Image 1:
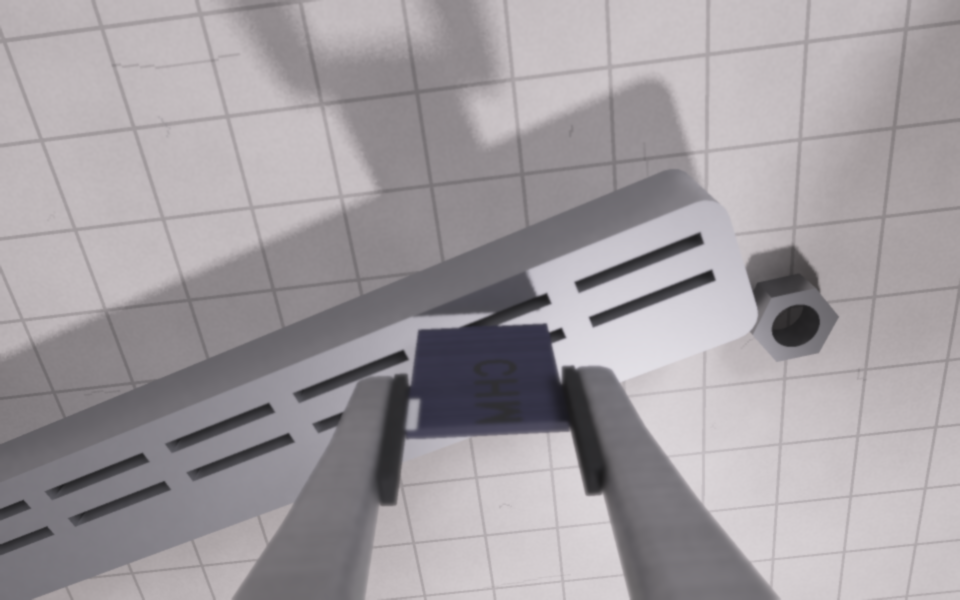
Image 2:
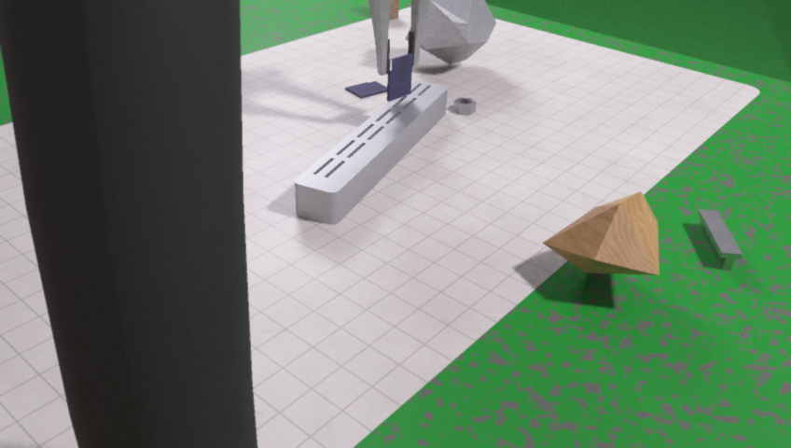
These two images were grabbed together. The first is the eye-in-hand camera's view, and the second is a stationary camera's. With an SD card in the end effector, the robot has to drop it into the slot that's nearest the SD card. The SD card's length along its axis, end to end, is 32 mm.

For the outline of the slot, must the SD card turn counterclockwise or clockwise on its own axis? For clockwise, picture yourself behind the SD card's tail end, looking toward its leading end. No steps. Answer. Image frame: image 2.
Counterclockwise
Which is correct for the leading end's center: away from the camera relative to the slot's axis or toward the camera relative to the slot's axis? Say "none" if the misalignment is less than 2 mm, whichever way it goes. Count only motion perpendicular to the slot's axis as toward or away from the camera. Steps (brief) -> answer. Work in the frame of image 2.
Image 2: leading end at x=398, y=97, slot at x=399, y=101
Image 1: leading end at x=482, y=330, slot at x=489, y=321
Let g be the gap along the axis, d the offset away from image 2's camera, and s the offset to the right in image 2
s ≈ -0.9 mm
In image 2 it looks 2.8 mm out along the axis: 0.92 g + 0.38 d = 2.8
In image 1 it looks 1.6 mm out along the axis: 0.45 g - 0.6 d + 0.66 s = 1.6
Solving: g = 3.5 mm, d = -1.0 mm
So: none
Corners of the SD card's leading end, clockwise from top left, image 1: x=418, y=328, x=547, y=322, x=547, y=332, x=419, y=338
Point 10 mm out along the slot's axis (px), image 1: x=491, y=346
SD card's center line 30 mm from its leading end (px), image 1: x=487, y=422
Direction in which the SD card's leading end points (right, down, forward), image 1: [-0.02, -0.42, 0.91]
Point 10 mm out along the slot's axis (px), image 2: x=400, y=88
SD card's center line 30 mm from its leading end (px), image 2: x=400, y=59
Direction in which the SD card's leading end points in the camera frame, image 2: [-0.04, 0.84, 0.54]
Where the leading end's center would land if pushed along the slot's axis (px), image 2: x=398, y=101
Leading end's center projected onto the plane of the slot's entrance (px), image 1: x=482, y=322
